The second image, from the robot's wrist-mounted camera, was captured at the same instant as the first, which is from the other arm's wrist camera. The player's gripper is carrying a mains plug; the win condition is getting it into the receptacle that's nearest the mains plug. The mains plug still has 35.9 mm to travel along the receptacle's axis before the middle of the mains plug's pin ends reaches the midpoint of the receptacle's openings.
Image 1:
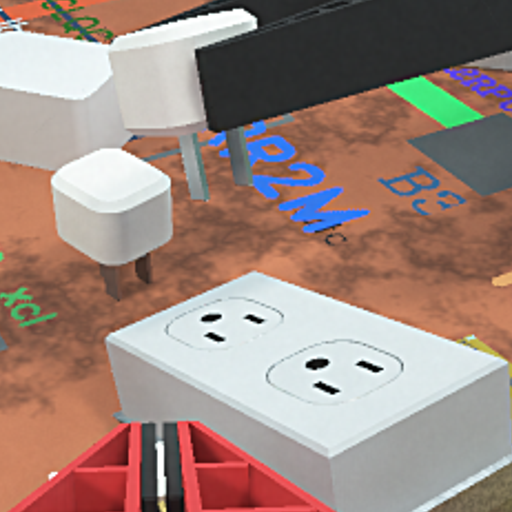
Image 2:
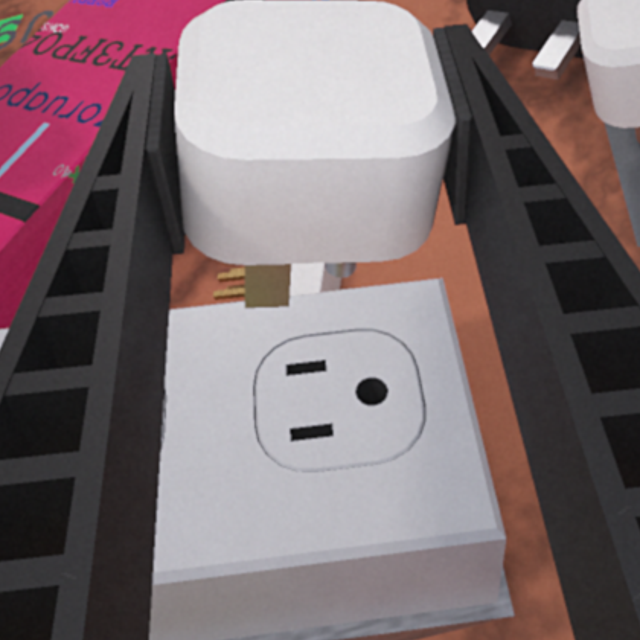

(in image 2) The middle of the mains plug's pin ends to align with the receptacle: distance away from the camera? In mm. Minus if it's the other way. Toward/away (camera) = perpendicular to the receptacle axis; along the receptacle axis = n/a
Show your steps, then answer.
Image 2: tip at (300, 268), receptacle at (338, 395)
Image 1: tip at (211, 192), receptacle at (223, 323)
Let g be the gap along the axis, d the offset away from image 2's camera, and s the offset to the right in image 2
s ≈ -3.8 mm
In image 2 it looks 18.3 mm out along the axis: 0.54 g + 0.84 d + 0.02 s = 18.3
In image 1 it looks 31.8 mm out along the axis: 0.91 g - 0.21 d + 0.35 s = 31.8
Solving: g = 36.1 mm, d = -1.3 mm
Final answer: 1.3
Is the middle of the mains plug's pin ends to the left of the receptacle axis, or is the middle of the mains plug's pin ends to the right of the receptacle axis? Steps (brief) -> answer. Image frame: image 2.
Tip at (300, 268), receptacle at (338, 395)
Gap along the axis ≈ 35.9 mm
Pushed straight in, it lands at (317, 404)
Its miss has a component of 21.8 px to the left
Scale that way ≈ 5.79 px/mm
Offset = 21.8 / 5.79 = 3.8 mm
Final answer: Left
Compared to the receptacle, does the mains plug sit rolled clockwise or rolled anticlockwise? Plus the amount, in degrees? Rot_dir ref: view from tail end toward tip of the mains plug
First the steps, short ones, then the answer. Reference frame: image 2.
Across its tip, its midline runs from (244, 269) to (355, 266)
Matched to the receptacle, that would run from (244, 270) to (355, 266)
So it's rolled about 1° clockwise
Final answer: 1° clockwise
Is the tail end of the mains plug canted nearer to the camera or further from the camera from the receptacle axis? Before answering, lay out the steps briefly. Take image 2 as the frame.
If it were straight, the mains plug would be seen about 41° from end-on
It's seen about 38° from end-on
Its tail end leans 41 - 38 = 3° nearer to the camera, so its tip points further from the camera
Final answer: Nearer
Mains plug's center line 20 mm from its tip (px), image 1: (194, 108)
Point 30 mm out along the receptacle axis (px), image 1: (203, 214)
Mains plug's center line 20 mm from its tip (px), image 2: (306, 172)
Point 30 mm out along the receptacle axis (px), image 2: (327, 284)
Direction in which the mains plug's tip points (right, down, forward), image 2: [-0.07, 0.75, 0.66]
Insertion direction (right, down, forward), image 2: [0.05, 0.77, 0.64]
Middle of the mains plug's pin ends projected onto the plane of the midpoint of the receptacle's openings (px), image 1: (235, 325)
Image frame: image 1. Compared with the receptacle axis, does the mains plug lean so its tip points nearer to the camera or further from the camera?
Nearer
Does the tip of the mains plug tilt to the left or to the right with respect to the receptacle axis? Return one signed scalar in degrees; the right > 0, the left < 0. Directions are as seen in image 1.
1
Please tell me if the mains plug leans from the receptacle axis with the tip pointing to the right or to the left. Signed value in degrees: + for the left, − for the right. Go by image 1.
-1
